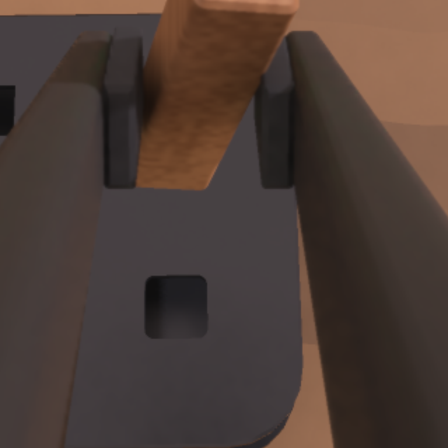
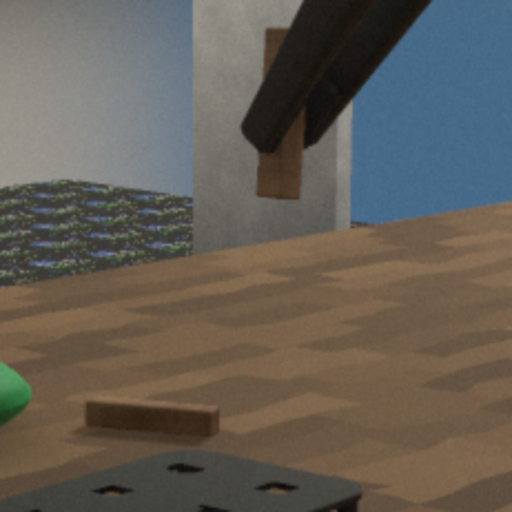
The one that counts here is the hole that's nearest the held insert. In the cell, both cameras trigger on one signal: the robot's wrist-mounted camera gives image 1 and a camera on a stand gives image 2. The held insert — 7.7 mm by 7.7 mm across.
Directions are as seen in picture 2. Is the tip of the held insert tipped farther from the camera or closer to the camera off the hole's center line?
Closer

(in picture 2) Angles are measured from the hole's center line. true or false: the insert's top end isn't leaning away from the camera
false

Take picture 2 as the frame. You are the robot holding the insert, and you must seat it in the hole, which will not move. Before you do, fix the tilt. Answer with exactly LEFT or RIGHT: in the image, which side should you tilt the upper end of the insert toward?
LEFT

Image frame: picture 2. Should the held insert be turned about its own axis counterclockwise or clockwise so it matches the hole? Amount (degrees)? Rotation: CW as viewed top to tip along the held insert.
1° counterclockwise

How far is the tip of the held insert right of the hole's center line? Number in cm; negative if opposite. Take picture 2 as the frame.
-0.1

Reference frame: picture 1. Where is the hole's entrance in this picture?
[175, 306]

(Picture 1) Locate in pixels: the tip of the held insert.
[167, 151]

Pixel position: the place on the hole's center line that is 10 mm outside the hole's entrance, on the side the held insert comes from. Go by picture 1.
[174, 291]

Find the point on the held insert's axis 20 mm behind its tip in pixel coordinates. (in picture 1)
[203, 64]

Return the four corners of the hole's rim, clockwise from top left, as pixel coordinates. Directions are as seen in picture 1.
[144, 275], [206, 274], [207, 338], [144, 339]

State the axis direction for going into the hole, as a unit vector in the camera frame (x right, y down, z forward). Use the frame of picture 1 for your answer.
[0.00, 0.41, 0.91]

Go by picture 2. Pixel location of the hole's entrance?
[277, 487]

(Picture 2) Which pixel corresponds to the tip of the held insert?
[278, 198]

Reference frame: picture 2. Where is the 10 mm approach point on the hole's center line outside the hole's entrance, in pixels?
[277, 447]

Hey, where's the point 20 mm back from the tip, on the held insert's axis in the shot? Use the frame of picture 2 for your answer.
[283, 110]

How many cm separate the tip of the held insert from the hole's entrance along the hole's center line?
6.9 cm

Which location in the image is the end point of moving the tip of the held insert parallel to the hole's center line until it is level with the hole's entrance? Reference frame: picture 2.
[274, 487]

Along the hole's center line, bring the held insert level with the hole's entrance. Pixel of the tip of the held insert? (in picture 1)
[176, 301]
